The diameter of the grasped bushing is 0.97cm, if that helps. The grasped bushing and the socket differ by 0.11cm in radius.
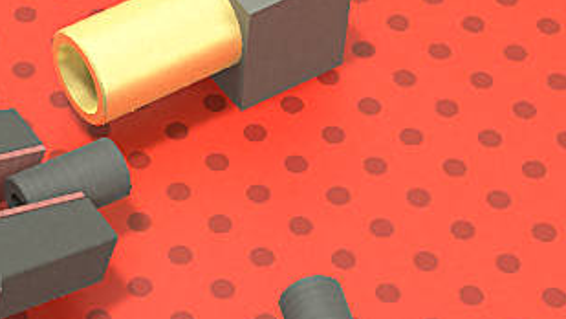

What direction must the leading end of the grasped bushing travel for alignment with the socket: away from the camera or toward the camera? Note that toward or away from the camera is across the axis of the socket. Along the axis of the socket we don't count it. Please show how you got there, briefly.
Leading end at x=115, y=166, socket at x=77, y=78
Gap along the axis ≈ 3.1 mm
Pushed straight in, it lands at x=132, y=159
Its miss has a component of 16.3 px toward the camera
Scale that way ≈ 2.37 px/mm
Offset = 16.3 / 2.37 = 6.9 mm
So: away
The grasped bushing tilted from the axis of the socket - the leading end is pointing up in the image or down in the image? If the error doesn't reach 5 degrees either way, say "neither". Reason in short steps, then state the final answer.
Leading end at x=115, y=166
10 mm back along its center line: x=58, y=190
If it were straight, that would be at x=59, y=192
The difference has a component of 2.2 px up in the image
At about 6.66 px/mm, that's 2.2 / 6.66 = 0.3 mm
Its tail end leans asin(0.3 / 10) = 2° that way, so its leading end points down in the image
So: neither
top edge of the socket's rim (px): x=62, y=44
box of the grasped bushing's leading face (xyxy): [98, 137, 131, 196]
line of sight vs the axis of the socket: 69 degrees
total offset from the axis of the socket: 16.3 mm
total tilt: 2 degrees
